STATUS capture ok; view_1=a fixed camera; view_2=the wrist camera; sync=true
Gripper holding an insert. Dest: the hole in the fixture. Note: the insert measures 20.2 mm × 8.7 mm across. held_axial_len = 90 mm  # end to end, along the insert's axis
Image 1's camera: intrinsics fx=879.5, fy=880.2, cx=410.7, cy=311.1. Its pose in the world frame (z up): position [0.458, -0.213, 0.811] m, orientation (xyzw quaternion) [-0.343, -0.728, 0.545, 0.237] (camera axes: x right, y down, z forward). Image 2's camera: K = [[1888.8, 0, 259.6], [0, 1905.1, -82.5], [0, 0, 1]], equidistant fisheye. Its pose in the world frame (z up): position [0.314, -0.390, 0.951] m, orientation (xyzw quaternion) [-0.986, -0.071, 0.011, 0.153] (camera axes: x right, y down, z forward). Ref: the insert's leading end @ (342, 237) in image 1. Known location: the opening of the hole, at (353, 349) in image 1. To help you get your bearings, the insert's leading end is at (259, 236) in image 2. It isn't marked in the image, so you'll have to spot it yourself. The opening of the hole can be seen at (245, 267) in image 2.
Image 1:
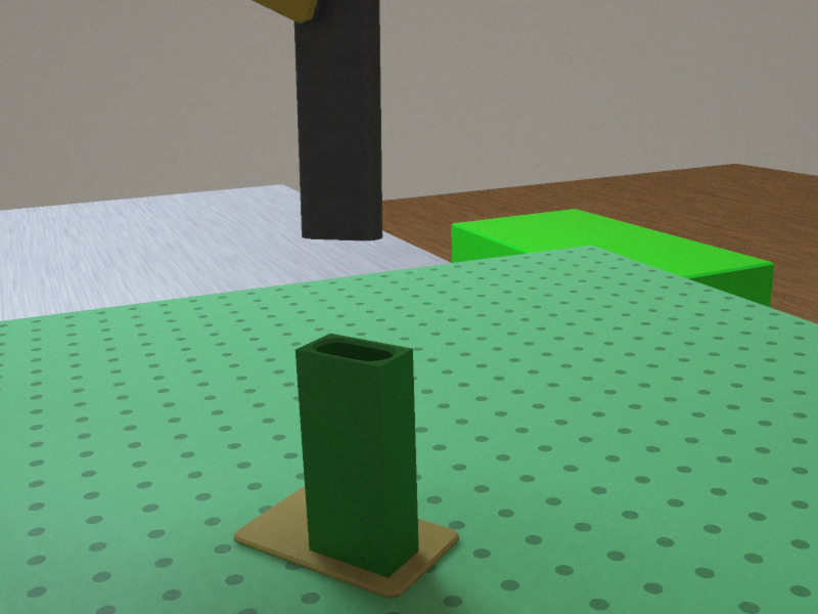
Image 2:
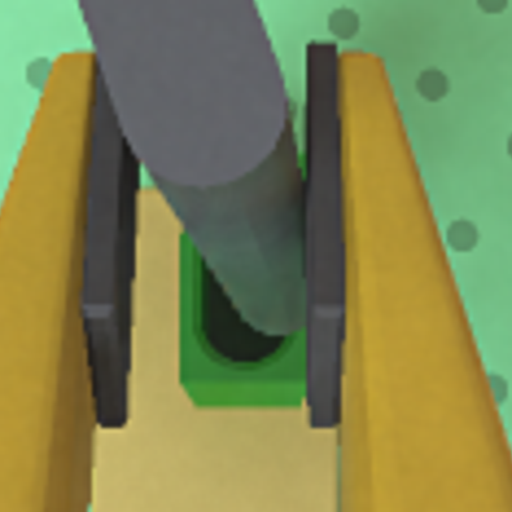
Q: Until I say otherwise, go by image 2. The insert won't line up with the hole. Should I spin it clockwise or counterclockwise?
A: Spin it 20° clockwise.
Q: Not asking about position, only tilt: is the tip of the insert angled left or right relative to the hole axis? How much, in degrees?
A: Right, 3°
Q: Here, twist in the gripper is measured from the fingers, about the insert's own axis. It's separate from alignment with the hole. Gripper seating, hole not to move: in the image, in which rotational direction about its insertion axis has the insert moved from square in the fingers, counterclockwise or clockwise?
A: Counterclockwise
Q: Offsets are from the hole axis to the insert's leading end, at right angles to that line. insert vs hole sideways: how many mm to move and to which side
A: 1.6 mm, left
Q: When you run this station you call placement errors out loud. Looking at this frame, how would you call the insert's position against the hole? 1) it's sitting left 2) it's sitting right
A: 2
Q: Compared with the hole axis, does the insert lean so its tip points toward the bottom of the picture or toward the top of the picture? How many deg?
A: 0°
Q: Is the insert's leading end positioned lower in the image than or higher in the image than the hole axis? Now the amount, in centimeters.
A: Lower, 0.07 cm
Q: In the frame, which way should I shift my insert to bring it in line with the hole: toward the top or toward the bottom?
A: top
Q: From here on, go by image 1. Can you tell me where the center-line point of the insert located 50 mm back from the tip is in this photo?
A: (336, 21)
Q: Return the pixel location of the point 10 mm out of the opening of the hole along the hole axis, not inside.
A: (351, 311)
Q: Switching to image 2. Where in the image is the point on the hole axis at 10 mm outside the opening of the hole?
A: (244, 255)
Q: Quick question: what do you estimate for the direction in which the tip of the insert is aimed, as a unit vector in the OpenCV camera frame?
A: [0.05, 0.30, 0.95]
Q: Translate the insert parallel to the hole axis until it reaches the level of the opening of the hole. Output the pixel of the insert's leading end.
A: (259, 273)
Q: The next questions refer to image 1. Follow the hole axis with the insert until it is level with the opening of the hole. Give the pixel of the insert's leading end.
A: (347, 350)
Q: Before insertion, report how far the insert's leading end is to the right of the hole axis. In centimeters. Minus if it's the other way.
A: -0.15
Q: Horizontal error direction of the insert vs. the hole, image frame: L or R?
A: L
